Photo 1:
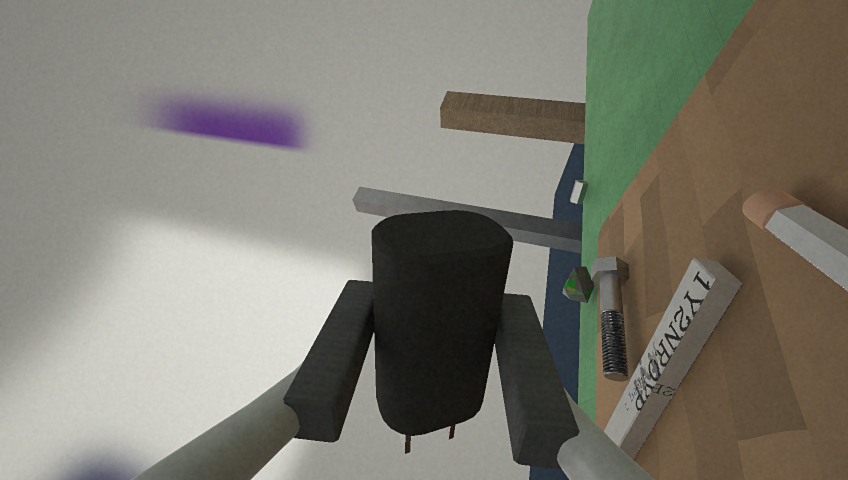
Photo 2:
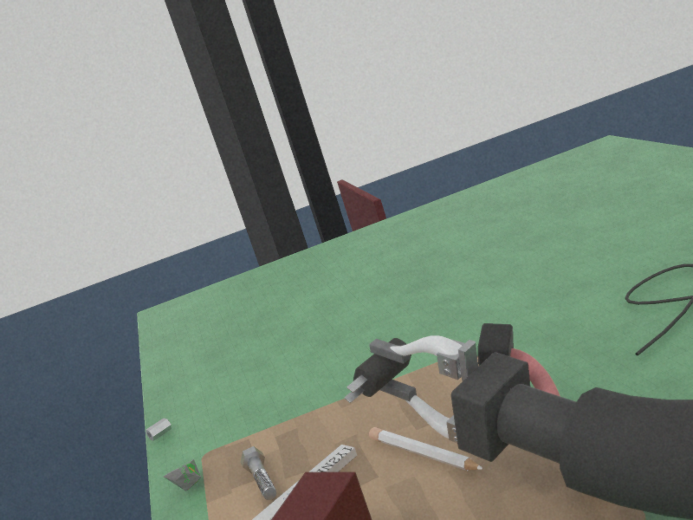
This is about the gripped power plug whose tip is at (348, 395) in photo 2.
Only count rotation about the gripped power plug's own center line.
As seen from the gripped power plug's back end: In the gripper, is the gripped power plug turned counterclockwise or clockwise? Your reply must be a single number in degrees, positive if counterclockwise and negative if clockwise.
24
